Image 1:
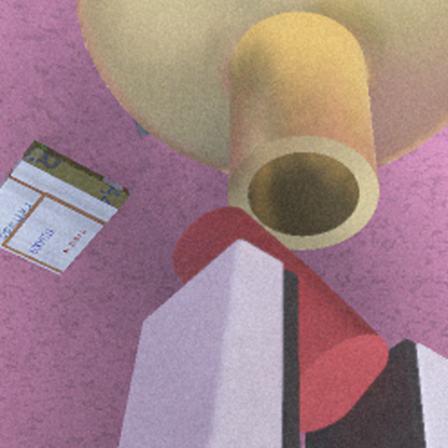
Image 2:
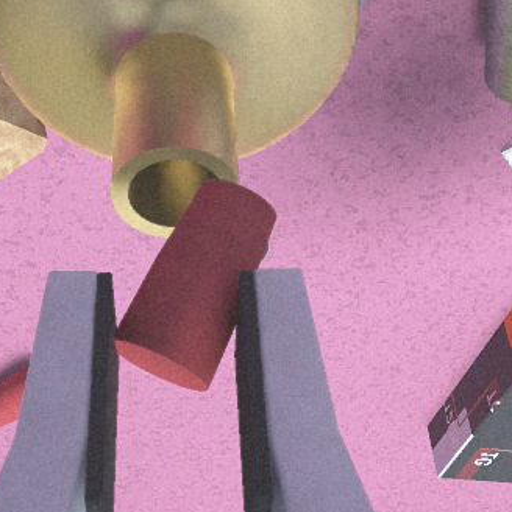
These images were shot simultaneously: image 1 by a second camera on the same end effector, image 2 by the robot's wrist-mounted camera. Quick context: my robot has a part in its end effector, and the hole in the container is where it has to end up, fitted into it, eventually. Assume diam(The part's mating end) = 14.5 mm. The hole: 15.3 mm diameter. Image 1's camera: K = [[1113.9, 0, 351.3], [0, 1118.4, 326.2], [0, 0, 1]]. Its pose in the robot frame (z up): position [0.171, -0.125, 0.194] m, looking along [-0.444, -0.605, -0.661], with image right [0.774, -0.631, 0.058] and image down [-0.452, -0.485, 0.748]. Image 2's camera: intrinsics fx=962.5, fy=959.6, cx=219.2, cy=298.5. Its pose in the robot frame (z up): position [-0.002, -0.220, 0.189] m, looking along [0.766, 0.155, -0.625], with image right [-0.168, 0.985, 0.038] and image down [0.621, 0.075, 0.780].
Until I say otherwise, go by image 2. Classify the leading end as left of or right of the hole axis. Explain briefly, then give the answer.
Leading end at [238, 201], hole at [175, 194]
Gap along the axis ≈ 9.4 mm
Pushed straight in, it lands at [235, 158]
Its miss has a component of 61.5 px right
Scale that way ≈ 6.39 px/mm
Offset = 61.5 / 6.39 = 9.6 mm
Final answer: Right
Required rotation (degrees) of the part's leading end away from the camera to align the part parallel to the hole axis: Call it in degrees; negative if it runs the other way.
21
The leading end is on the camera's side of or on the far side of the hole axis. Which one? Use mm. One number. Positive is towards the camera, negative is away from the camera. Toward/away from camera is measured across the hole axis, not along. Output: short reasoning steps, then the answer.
Image 2: leading end at [238, 201], hole at [175, 194]
Image 1: leading end at [212, 244], hole at [303, 195]
Let g be the gap along the axis, d the offset away from image 2's camera, and s the offset to the right in image 2
s ≈ 9.6 mm
In image 2 it looks 1.1 mm out along the axis: 0.71 g + 0.71 d - 0.03 s = 1.1
In image 1 it looks 5.8 mm out along the axis: 0.67 g - 0.57 d - 0.48 s = 5.8
Solving: g = 9.3 mm, d = -7.3 mm
Final answer: 7.3
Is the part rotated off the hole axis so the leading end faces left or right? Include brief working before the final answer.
Leading end at [238, 201]
20 mm back along its center line: [181, 319]
If it were straight, that would be at [246, 308]
The difference has a component of 65.4 px left
At about 7.24 px/mm, that's 65.4 / 7.24 = 9.0 mm
Its rear end leans asin(9.0 / 20) = 27° that way, so its leading end points right
Final answer: Right
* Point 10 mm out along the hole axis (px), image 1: [306, 247]
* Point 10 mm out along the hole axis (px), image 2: [176, 241]
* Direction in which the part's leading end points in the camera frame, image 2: [0.41, -0.87, 0.28]
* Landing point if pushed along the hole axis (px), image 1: [214, 196]
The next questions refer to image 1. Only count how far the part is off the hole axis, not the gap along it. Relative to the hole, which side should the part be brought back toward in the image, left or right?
Right
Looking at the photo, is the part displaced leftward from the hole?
Yes
